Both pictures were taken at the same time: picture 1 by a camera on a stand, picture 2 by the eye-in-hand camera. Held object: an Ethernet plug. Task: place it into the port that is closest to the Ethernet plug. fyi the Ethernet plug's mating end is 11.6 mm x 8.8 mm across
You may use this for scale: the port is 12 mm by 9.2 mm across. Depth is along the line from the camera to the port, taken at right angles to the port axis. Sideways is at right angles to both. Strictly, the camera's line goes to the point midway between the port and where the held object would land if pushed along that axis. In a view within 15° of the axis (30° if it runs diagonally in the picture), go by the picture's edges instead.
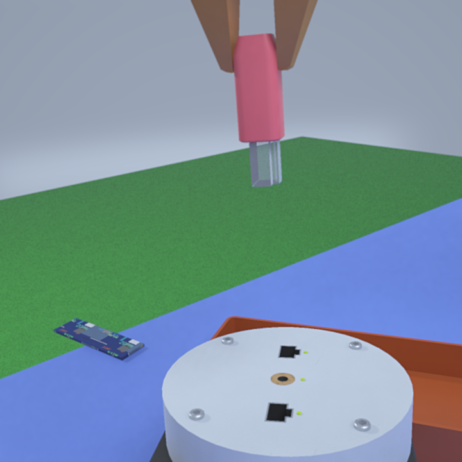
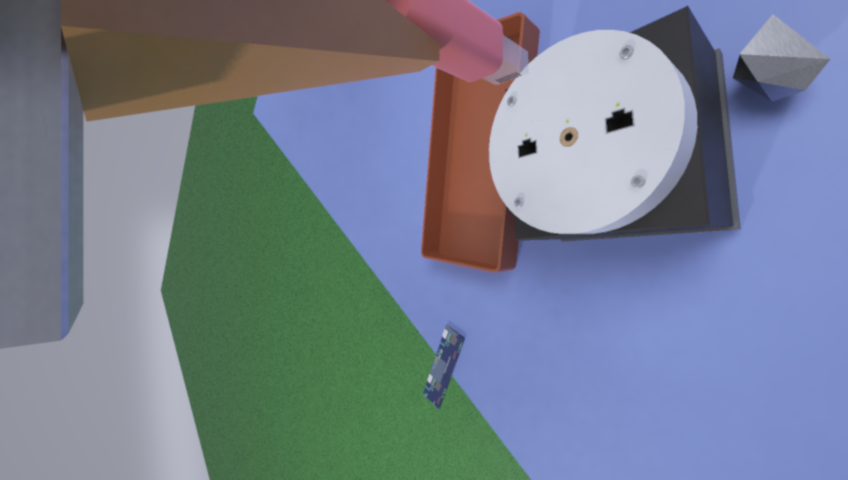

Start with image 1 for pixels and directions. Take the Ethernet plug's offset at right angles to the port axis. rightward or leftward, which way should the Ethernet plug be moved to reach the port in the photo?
rightward
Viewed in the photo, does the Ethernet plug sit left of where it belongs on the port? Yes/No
Yes
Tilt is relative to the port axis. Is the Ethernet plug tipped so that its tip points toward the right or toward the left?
Its tip points toward the right.
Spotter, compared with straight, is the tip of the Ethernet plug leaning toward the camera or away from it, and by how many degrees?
Away from the camera, 3°
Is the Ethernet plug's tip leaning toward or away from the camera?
It's leaning away from the camera.
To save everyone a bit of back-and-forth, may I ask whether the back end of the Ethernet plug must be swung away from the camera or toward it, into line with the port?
Away
